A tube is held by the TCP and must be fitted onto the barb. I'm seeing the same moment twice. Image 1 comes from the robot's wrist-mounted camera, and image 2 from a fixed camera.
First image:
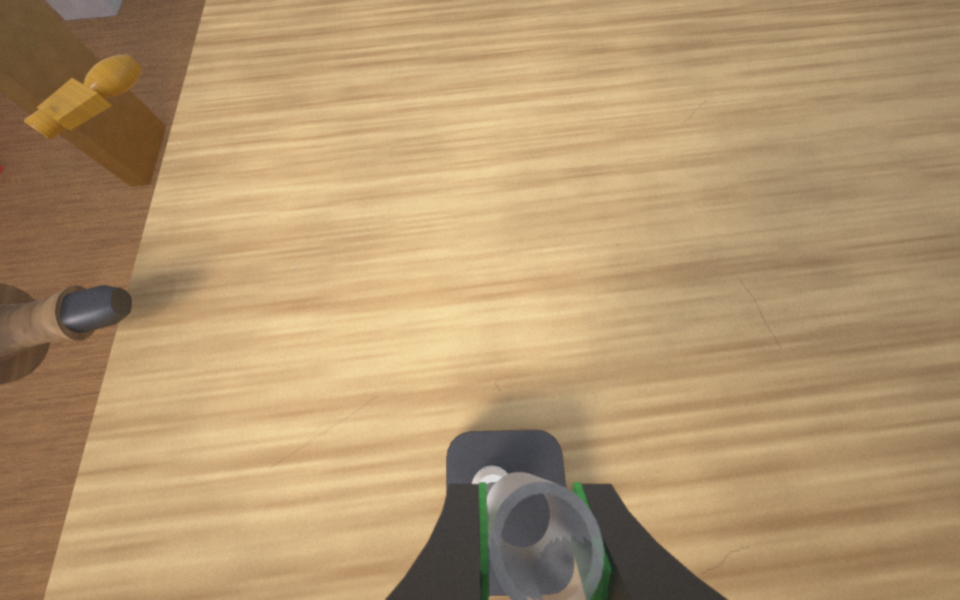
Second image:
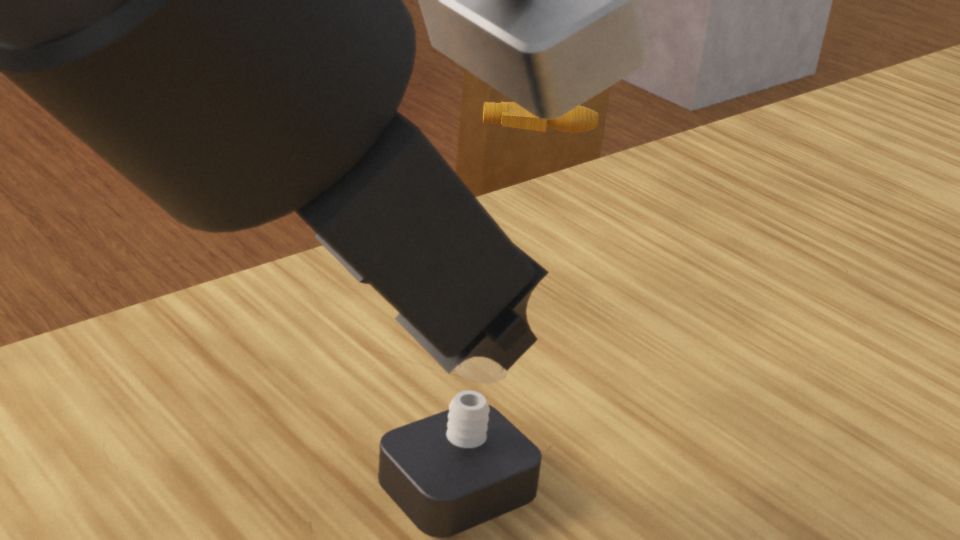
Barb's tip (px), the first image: (493, 494)
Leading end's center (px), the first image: (520, 512)
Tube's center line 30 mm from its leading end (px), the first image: (544, 542)
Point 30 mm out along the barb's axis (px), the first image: (497, 516)
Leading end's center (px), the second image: (480, 367)
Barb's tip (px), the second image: (470, 400)
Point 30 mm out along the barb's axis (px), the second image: (477, 320)
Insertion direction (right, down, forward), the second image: [-0.08, 0.86, 0.50]
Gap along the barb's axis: 16.6 mm
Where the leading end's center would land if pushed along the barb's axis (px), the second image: (476, 411)
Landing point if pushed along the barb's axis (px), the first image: (514, 501)

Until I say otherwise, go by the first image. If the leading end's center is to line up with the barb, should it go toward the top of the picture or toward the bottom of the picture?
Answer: Up

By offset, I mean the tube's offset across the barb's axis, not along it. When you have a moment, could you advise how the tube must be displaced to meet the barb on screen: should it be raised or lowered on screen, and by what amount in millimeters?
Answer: Raised, 1.4 mm

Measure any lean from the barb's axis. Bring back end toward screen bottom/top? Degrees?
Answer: Toward screen bottom, 1.8°

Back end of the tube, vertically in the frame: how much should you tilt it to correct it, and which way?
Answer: 1.8°, down

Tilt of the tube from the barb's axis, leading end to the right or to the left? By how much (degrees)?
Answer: Left, 1.3 degrees

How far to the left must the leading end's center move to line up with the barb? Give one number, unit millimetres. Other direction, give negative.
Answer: 5.8
